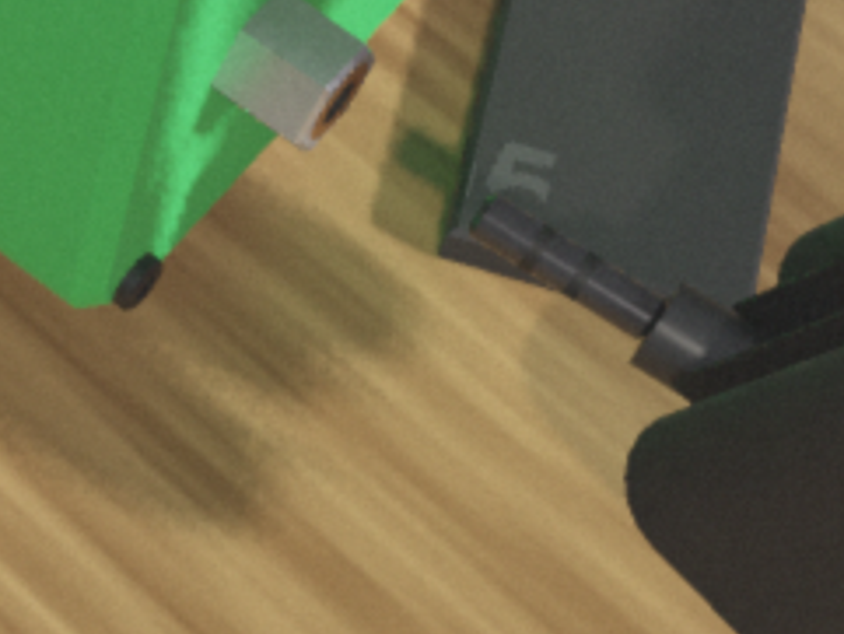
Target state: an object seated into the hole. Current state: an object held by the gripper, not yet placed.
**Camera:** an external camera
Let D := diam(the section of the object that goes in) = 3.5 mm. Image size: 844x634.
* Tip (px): [478, 211]
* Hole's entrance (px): [339, 101]
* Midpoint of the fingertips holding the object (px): [800, 442]
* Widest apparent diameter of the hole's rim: 55 px
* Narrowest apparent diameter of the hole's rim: 10 px
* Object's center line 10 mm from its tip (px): [604, 290]
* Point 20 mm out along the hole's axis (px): [580, 270]
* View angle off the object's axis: 89°
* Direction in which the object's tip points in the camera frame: [-0.81, -0.54, 0.23]
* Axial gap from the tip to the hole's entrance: 12 mm
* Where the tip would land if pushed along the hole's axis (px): [339, 114]

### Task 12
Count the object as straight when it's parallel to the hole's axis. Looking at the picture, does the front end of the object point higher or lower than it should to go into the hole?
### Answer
lower

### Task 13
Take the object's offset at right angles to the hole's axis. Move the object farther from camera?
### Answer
No

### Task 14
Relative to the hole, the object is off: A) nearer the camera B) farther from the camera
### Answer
B

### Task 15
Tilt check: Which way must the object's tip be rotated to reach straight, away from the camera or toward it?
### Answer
The tip must be rotated 6° away from the camera.
